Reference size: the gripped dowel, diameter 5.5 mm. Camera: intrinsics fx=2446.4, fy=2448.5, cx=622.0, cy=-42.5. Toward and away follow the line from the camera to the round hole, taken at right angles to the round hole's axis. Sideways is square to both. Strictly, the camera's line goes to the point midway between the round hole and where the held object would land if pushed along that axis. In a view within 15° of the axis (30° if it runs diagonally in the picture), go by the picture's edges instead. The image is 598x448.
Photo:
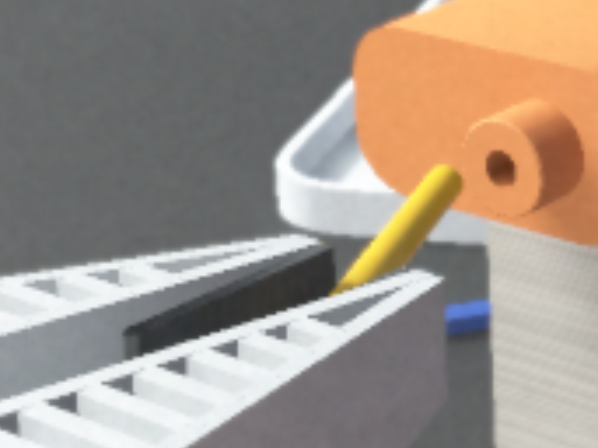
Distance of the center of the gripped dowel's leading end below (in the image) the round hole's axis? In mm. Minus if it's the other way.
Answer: -1.7
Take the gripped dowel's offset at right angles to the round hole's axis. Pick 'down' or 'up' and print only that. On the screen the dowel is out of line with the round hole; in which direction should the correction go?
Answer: down
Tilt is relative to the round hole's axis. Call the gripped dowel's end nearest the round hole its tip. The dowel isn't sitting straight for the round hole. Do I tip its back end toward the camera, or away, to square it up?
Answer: Away
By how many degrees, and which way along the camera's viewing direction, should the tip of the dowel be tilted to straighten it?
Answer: 22.0° toward the camera
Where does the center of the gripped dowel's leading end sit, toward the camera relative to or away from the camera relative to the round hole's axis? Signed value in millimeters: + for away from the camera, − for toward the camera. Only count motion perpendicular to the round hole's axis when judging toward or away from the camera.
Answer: 0.7
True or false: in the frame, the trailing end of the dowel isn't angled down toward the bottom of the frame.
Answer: False
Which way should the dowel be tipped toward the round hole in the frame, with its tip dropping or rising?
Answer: dropping
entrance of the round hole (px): (500, 169)
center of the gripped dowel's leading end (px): (445, 182)
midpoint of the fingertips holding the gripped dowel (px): (370, 316)
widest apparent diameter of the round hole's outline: 40 px
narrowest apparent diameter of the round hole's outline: 29 px
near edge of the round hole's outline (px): (514, 163)
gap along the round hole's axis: 10.9 mm
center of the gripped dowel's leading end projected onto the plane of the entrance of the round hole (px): (493, 160)
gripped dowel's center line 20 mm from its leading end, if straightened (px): (352, 226)
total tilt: 24.7°
